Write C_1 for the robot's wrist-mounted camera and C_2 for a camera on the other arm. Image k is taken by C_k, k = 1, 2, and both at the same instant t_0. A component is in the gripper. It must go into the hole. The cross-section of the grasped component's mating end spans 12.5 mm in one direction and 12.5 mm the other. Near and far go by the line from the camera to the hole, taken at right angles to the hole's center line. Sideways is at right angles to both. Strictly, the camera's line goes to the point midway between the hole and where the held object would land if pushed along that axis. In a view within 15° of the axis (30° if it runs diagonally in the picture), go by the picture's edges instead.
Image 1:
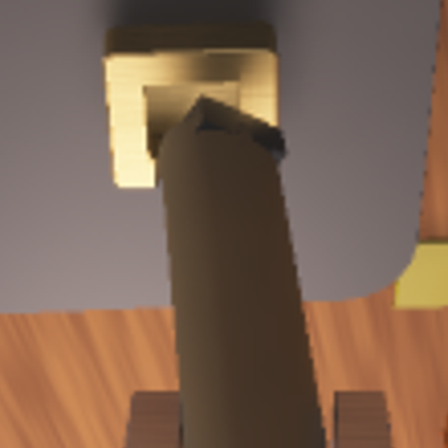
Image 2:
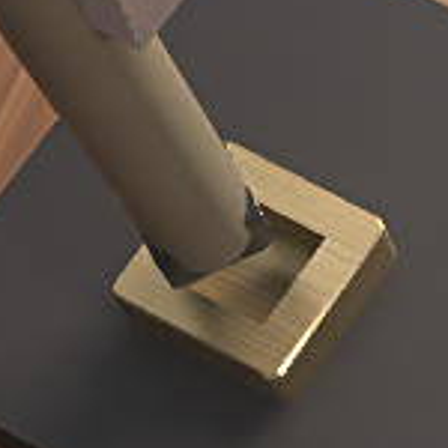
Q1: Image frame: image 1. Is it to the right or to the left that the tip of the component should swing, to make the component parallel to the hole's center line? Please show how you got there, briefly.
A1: Tip at (215, 130)
50 mm back along its center line: (252, 411)
If it were straight, that would be at (228, 414)
The difference has a component of 23.7 px to the right
At about 9.23 px/mm, that's 23.7 / 9.23 = 2.6 mm
Its back end leans asin(2.6 / 50) = 3° that way, so its tip points to the left
Final answer: Right

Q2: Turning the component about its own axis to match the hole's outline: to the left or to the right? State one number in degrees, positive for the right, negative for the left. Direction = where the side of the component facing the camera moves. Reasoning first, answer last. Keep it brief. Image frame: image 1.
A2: Across its tip, its midline runs from (186, 118) to (243, 141)
Matched to the hole, that would run from (182, 132) to (248, 127)
So it's rolled about 32° to the right
Final answer: -32

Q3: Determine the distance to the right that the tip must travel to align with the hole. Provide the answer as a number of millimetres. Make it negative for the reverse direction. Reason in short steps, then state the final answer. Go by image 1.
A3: Tip at (215, 130), hole at (193, 122)
Gap along the axis ≈ 3.1 mm
Pushed straight in, it lands at (215, 116)
Its miss has a component of 22.1 px to the right
Scale that way ≈ 7.38 px/mm
Offset = 22.1 / 7.38 = 3.0 mm
Final answer: -3.0
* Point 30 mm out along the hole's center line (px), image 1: (196, 273)
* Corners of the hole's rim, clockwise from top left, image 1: (142, 85), (240, 81), (241, 157), (148, 160)
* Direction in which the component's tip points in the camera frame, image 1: [-0.10, -0.75, 0.66]
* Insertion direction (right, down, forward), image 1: [-0.04, -0.75, 0.66]
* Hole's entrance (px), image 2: (247, 256)
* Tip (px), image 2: (213, 237)
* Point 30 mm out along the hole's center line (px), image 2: (166, 115)
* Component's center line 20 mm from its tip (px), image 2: (150, 140)
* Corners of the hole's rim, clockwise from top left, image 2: (232, 188), (326, 237), (262, 326), (167, 276)
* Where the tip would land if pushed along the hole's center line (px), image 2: (221, 250)

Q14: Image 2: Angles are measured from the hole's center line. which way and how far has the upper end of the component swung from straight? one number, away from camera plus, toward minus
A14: +2°

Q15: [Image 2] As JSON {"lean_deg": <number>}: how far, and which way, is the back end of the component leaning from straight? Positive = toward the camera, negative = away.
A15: {"lean_deg": -2}
